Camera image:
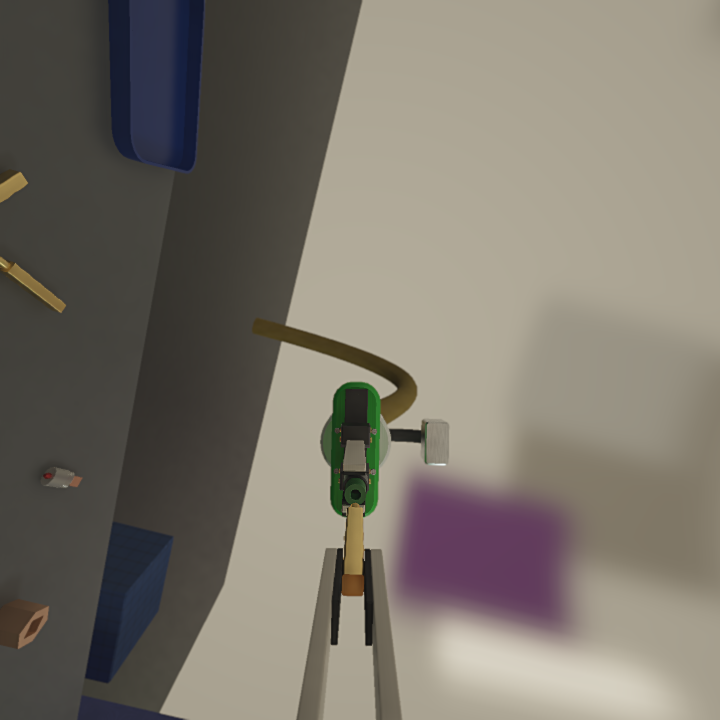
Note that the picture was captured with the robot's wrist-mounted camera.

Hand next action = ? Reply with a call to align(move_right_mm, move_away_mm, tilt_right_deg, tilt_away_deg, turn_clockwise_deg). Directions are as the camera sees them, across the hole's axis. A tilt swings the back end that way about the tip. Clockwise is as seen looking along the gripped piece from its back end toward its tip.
align(0.0, -0.2, 0, 0, 0)
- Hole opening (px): (355, 494)
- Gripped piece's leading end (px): (355, 507)
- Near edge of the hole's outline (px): (355, 489)
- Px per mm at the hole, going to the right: 1.8
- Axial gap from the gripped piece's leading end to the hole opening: 15.2 mm
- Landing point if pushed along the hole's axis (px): (355, 495)
